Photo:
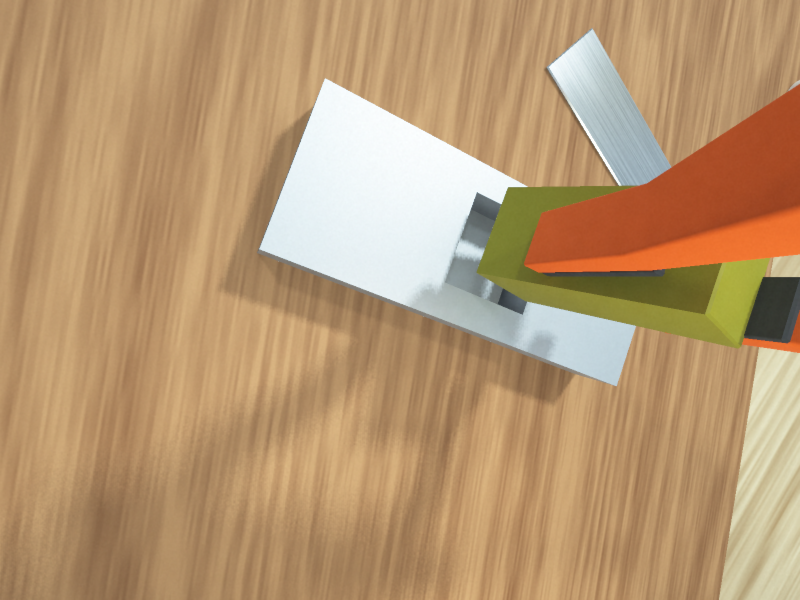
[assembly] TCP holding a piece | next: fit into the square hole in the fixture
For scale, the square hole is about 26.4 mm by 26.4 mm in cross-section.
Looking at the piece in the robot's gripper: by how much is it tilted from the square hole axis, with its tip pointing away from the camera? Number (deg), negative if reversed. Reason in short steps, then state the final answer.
If it were straight, the piece would be seen about 34° from end-on
It's seen about 52° from end-on
Its back end leans 52 - 34 = 18° away from the camera, so its tip points toward the camera
Final answer: -18
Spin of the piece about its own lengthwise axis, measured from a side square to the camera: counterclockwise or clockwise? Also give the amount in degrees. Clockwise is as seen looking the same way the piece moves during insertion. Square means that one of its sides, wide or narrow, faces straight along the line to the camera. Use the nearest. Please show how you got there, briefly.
Across its tip, its midline runs from (501, 286) to (529, 208)
Square to the camera, that would run from (509, 288) to (522, 205)
So it's rolled about 18° clockwise
Final answer: 18° clockwise
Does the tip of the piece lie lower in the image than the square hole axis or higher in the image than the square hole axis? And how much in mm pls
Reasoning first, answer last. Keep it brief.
Tip at (515, 247), square hole at (500, 254)
Gap along the axis ≈ 6.4 mm
Pushed straight in, it lands at (502, 248)
Its miss has a component of 6.1 px up in the image
Scale that way ≈ 3.58 px/mm
Offset = 6.1 / 3.58 = 1.7 mm
Final answer: 1.7 mm higher
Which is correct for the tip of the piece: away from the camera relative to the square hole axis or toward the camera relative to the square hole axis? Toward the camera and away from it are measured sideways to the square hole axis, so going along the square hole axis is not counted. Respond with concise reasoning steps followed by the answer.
Tip at (515, 247), square hole at (500, 254)
Gap along the axis ≈ 6.4 mm
Pushed straight in, it lands at (502, 248)
Its miss has a component of 2.8 px away from the camera
Scale that way ≈ 3.11 px/mm
Offset = 2.8 / 3.11 = 0.9 mm
Final answer: away
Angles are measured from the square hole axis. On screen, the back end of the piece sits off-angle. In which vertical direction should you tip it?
Up
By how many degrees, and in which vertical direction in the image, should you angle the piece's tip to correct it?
10° down
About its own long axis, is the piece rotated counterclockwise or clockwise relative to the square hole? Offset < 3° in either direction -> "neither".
neither
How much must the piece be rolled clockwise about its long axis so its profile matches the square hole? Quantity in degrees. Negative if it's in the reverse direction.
-1
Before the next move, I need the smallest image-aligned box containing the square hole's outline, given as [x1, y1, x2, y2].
[444, 191, 551, 314]
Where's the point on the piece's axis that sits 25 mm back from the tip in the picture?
(605, 257)
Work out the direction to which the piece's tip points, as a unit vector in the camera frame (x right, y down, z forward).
[-0.61, -0.18, 0.77]
